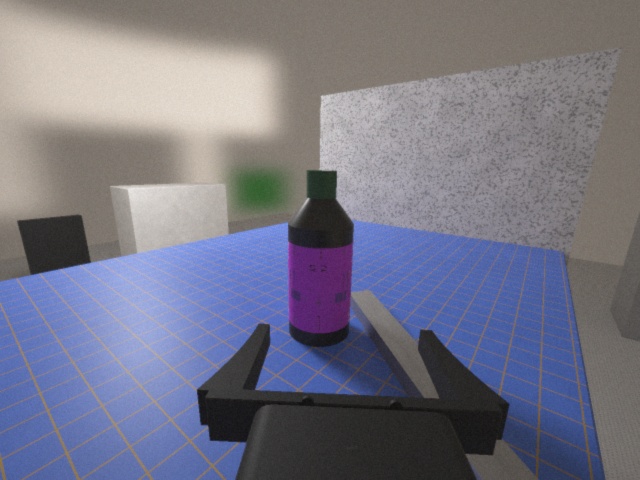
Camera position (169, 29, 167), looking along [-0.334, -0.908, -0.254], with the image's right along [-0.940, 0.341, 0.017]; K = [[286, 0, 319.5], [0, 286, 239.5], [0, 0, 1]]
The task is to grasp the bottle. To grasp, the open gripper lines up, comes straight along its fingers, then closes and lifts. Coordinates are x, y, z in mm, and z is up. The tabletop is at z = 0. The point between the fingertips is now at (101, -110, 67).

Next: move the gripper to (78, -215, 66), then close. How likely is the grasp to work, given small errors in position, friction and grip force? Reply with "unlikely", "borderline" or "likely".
likely

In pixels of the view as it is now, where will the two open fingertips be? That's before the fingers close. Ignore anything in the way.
(273, 271) and (366, 274)

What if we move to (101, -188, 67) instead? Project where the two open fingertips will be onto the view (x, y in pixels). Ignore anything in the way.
(253, 284) and (358, 287)

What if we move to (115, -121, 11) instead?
(249, 400) and (382, 407)

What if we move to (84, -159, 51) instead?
(280, 314) and (394, 318)

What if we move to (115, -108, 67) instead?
(247, 339) and (401, 345)
